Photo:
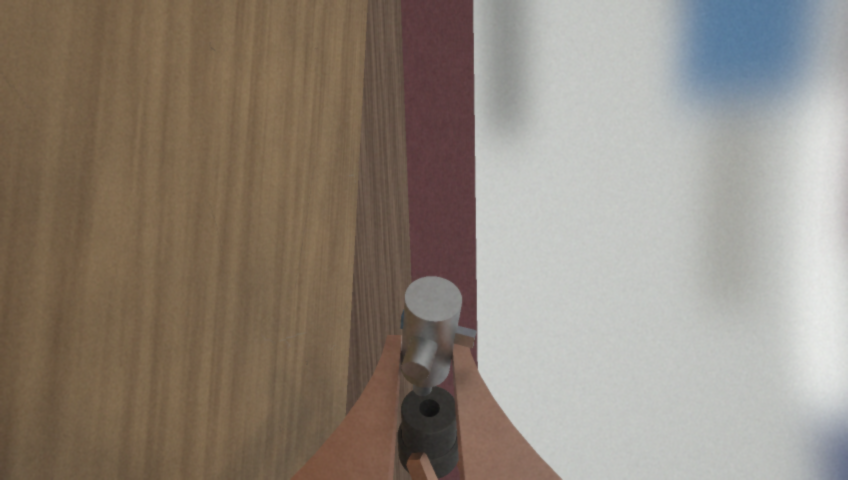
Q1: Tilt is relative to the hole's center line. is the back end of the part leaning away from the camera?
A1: no
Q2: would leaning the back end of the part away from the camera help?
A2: yes
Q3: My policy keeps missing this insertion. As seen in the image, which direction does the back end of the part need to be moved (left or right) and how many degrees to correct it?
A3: Left, 4 degrees
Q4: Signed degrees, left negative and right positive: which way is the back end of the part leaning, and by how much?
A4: +4°
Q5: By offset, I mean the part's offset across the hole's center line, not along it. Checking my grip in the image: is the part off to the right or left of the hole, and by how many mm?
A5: Left, 2.2 mm
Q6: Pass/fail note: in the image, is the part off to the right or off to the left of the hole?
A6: Off to the left
